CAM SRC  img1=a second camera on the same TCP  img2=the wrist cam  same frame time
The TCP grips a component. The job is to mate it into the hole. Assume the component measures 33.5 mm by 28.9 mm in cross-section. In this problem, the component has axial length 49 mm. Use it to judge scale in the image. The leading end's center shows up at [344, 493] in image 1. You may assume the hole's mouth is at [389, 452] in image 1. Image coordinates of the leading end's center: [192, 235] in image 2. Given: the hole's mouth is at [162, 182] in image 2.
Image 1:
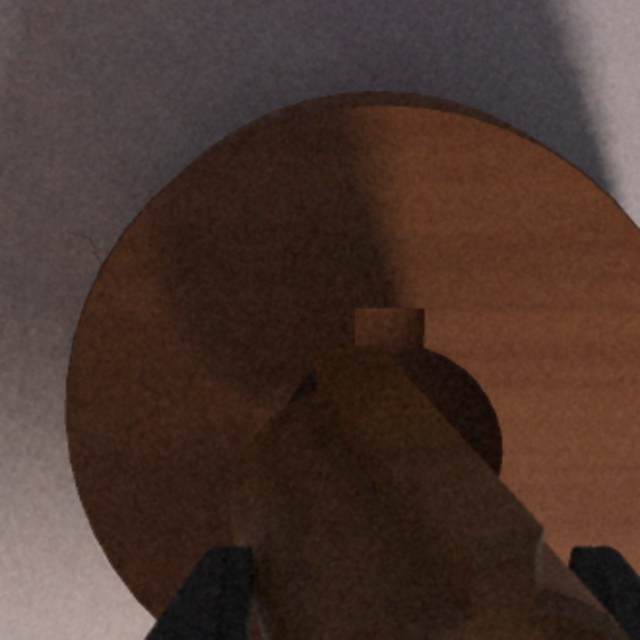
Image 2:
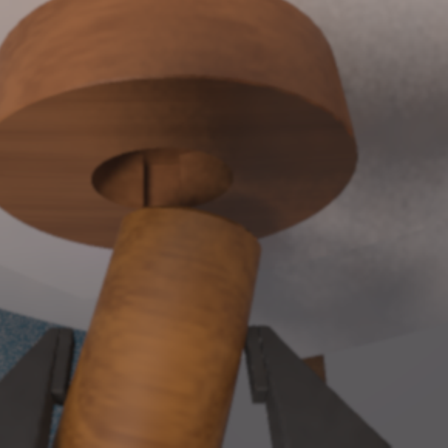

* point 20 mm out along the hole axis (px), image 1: [395, 521]
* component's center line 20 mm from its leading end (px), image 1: [391, 576]
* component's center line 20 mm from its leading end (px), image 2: [169, 327]
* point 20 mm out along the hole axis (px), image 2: [163, 271]
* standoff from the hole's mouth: 12.3 mm
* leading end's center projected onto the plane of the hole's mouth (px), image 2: [189, 182]
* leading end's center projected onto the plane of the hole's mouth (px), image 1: [345, 453]

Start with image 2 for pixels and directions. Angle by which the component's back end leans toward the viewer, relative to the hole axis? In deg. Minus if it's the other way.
1.4

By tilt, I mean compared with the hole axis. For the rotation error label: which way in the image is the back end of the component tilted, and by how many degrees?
Left, 14.3°

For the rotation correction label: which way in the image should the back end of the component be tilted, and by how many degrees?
Right, 14.3°

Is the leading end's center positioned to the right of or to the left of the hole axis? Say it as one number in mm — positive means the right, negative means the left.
5.9

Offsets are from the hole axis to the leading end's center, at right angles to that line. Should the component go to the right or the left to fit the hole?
It should go to the left.

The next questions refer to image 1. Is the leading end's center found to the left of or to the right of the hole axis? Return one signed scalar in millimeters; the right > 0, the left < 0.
-5.9
